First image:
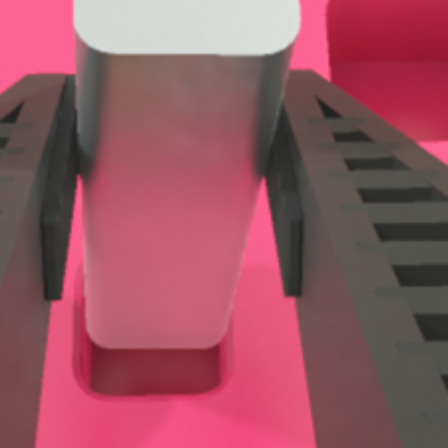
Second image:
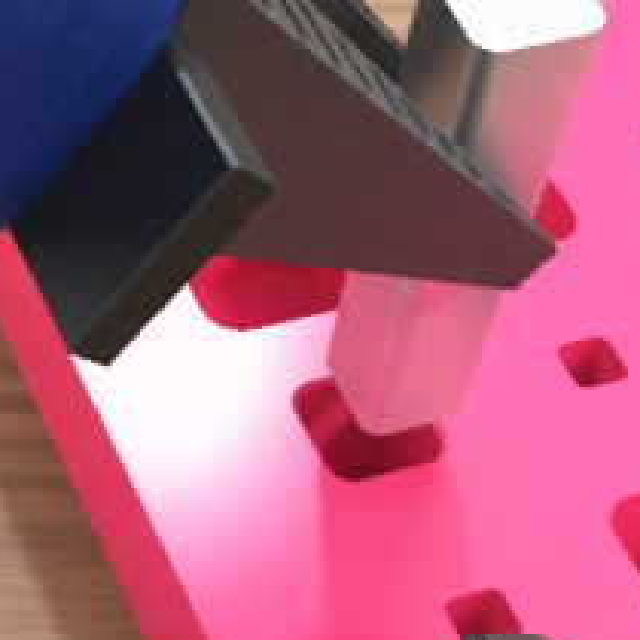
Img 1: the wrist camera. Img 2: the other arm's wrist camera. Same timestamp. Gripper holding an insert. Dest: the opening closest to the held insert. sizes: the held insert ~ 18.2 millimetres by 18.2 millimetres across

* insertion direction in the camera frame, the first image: [0.01, 0.46, 0.89]
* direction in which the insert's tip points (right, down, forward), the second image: [-0.08, 0.49, 0.87]

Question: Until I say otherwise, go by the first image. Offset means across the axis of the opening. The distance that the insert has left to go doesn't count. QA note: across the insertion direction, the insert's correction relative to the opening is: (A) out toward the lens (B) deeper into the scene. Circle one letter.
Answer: A

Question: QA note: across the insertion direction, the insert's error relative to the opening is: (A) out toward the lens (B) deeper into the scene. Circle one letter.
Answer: B
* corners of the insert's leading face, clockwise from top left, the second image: x=319, y=350, x=422, y=324, x=472, y=411, x=366, y=439
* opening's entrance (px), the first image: x=152, y=322
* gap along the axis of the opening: 9 mm
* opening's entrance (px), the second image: x=370, y=421
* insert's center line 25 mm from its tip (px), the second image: x=429, y=269
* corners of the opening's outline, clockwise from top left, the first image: x=81, y=255, x=222, y=253, x=227, y=392, x=78, y=394

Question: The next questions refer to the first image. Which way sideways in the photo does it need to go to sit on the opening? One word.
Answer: left

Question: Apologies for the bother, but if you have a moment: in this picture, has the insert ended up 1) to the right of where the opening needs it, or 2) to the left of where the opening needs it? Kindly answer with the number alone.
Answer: 1
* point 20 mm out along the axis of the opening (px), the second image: x=391, y=333
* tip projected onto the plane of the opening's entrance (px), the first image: x=157, y=306

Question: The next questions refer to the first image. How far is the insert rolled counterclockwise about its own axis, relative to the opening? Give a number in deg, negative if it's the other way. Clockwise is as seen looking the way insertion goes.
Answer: 0
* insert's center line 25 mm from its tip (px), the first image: x=163, y=203
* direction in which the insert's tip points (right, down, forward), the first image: [-0.04, 0.46, 0.88]
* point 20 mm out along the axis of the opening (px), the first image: x=149, y=269
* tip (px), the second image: x=395, y=381
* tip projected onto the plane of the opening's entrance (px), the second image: x=385, y=421

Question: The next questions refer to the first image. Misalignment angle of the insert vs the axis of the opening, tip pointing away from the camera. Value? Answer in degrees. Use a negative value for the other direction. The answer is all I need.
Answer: 0

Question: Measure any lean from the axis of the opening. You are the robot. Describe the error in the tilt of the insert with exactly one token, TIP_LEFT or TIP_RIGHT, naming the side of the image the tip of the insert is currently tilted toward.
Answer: TIP_LEFT

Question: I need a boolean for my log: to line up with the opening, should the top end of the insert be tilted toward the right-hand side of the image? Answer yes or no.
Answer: no
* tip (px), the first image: x=156, y=281

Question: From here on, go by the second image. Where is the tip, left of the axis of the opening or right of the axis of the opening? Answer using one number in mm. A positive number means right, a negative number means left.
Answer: +2

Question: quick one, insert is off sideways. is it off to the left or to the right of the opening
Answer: to the right
